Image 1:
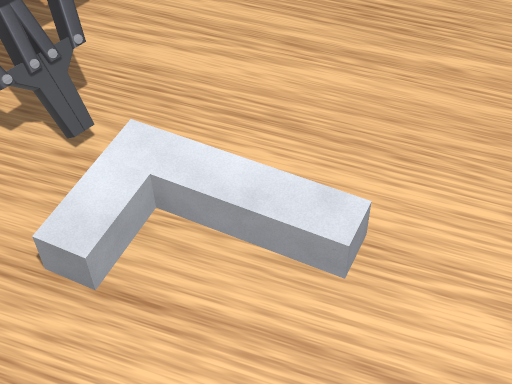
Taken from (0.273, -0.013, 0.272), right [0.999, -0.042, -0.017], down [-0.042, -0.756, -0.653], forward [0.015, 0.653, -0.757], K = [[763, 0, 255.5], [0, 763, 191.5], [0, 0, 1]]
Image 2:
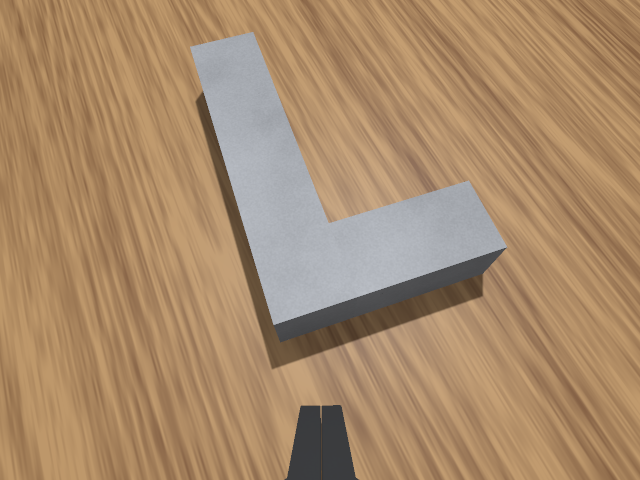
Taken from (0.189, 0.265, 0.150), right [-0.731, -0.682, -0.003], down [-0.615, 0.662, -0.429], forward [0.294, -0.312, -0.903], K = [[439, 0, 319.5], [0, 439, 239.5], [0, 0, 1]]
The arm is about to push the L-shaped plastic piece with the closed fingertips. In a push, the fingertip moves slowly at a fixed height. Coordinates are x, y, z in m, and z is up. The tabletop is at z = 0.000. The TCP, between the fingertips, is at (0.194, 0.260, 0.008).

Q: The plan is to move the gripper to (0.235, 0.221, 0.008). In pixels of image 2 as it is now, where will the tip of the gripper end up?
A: (309, 248)

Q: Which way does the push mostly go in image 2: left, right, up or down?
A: up

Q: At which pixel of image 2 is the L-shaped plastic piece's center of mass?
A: (305, 193)

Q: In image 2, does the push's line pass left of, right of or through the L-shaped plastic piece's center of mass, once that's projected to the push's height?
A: Through it

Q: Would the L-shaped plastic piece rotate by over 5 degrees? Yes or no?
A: No

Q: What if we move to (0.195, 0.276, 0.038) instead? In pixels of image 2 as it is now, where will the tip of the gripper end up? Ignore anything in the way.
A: (266, 466)
